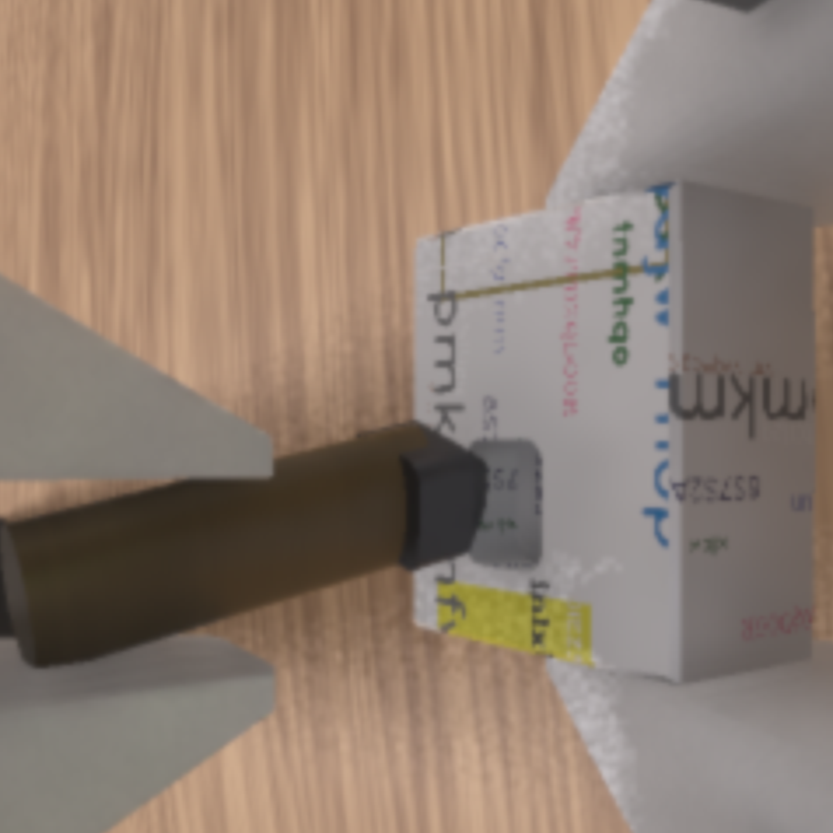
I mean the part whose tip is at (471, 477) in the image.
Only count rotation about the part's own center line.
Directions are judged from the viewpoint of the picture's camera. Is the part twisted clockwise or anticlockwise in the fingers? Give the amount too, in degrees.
Clockwise, 20°
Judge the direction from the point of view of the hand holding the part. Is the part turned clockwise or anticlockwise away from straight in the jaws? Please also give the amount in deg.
Clockwise, 20°
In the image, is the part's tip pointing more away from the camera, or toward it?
Away
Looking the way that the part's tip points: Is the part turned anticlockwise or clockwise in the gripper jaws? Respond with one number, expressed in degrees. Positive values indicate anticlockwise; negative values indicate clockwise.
-20
